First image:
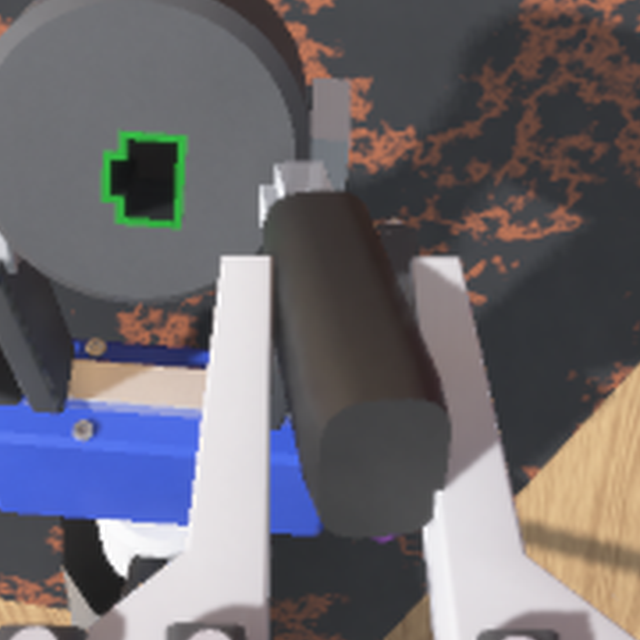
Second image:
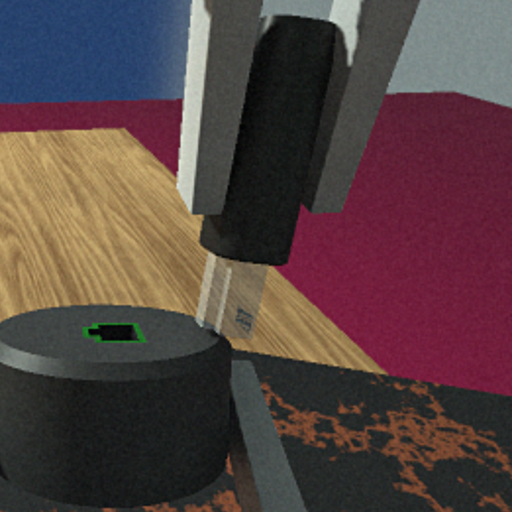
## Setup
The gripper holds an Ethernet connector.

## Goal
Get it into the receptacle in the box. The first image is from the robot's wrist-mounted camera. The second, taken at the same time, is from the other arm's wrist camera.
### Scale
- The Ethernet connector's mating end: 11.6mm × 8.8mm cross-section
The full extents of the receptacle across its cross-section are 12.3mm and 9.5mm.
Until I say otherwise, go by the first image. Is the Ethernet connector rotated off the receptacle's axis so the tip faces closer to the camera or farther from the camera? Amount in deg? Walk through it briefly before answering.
Tip at [297, 197]
50 mm back along its center line: [370, 429]
If it were straight, that would be at [306, 401]
The difference has a component of 23.6 px farther from the camera
At about 8.47 px/mm, that's 23.6 / 8.47 = 2.8 mm
Its tail end leans asin(2.8 / 50) = 3° that way, so its tip points closer to the camera
Answer: 3 degrees closer
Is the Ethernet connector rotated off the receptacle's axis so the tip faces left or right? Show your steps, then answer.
Tip at [297, 197]
50 mm back along its center line: [370, 429]
If it were straight, that would be at [306, 401]
The difference has a component of 68.9 px right
At about 9.97 px/mm, that's 68.9 / 9.97 = 6.9 mm
Its tail end leans asin(6.9 / 50) = 8° that way, so its tip points left
Answer: Left
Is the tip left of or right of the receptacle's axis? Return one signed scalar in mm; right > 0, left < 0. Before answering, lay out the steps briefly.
Tip at [297, 197], receptacle at [150, 180]
Gap along the axis ≈ 0.9 mm
Pushed straight in, it lands at [297, 195]
Its miss has a component of 147.5 px right
Scale that way ≈ 6.95 px/mm
Offset = 147.5 / 6.95 = 21.2 mm
Answer: 21.2
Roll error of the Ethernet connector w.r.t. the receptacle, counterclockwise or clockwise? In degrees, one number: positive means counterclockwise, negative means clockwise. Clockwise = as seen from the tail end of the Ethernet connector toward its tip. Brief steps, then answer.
Across its tip, its midline runs from [267, 199] to [327, 196]
Matched to the receptacle, that would run from [267, 197] to [327, 198]
So it's rolled about 4° counterclockwise
Answer: 4
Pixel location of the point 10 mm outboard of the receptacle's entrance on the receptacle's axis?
[142, 209]
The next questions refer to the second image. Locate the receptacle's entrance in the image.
[117, 332]
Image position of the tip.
[225, 328]
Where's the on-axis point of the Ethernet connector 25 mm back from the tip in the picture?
[251, 202]
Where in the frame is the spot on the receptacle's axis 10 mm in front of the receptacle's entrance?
[118, 283]
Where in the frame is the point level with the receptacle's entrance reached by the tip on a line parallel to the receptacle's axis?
[225, 332]
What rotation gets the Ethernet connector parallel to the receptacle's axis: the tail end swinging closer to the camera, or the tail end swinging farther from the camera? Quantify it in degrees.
2 degrees farther
